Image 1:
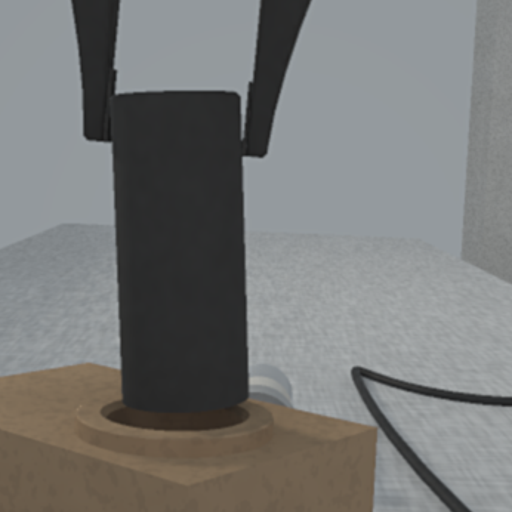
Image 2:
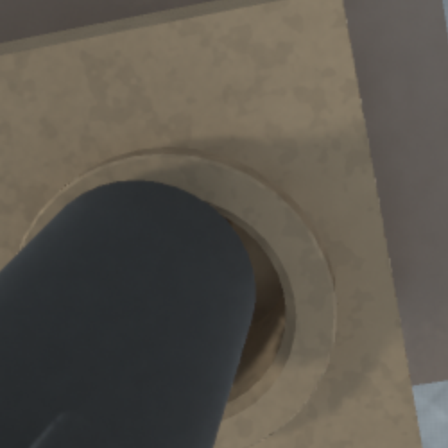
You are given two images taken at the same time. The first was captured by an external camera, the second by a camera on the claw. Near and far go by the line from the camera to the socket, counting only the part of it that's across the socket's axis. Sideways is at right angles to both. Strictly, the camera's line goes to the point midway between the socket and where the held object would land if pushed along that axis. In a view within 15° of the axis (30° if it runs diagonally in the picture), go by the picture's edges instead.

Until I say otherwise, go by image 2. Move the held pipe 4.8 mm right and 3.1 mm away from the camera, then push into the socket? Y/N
No. Tilt the held pipe's rear end 4 deg towards the camera, pivoting on its tip. Then make that move, and slide it straight in.
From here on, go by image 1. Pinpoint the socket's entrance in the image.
[175, 412]
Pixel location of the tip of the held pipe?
[186, 397]
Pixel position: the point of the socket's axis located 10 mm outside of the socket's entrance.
[177, 367]
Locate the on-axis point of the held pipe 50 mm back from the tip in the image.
[178, 175]
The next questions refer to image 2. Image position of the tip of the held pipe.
[144, 286]
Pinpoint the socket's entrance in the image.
[171, 315]
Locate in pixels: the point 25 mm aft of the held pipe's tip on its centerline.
[82, 391]
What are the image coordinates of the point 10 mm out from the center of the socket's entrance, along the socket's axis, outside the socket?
[156, 349]
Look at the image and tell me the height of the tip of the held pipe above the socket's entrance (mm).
2.2 mm
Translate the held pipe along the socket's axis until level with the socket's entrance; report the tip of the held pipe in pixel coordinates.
[148, 280]
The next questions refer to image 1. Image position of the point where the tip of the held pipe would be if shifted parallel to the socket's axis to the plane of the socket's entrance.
[185, 407]
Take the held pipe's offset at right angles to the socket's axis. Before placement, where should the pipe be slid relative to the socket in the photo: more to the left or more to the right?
It should be slid more to the left.
